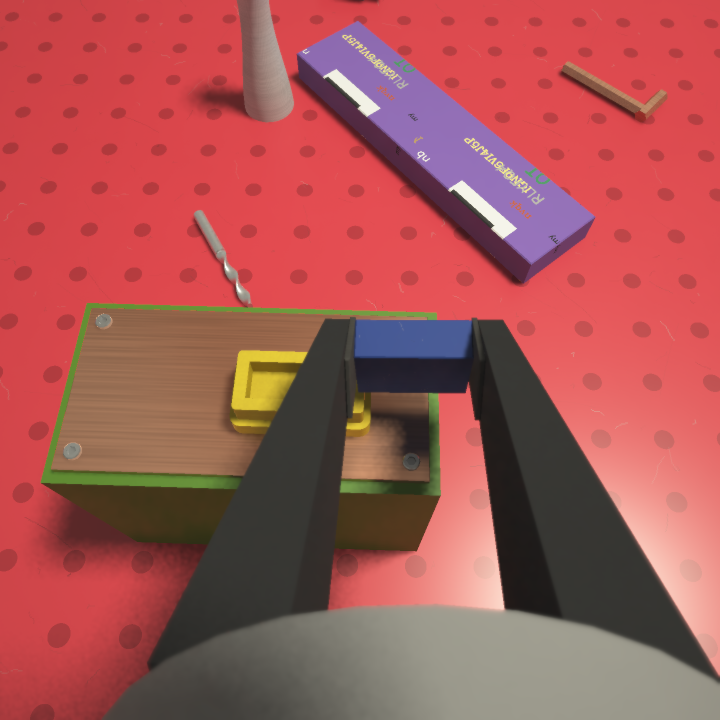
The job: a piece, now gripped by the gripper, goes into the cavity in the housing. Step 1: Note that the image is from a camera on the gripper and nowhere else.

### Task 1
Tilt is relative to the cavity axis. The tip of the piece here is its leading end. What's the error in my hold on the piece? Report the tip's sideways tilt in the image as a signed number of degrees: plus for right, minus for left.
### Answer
3°

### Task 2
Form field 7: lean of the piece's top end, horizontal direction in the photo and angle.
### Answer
Left, 3°

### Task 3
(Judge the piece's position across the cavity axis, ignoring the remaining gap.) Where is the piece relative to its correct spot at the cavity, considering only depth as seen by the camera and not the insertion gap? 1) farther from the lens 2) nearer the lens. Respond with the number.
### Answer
2

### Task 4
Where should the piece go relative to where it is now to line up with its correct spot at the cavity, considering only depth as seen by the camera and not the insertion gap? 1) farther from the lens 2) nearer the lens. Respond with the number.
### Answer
1

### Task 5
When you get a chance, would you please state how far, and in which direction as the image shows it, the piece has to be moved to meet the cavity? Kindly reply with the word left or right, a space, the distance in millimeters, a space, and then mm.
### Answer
left 32 mm

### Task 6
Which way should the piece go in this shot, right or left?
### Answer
It should go left.

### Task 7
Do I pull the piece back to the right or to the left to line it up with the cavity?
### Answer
left
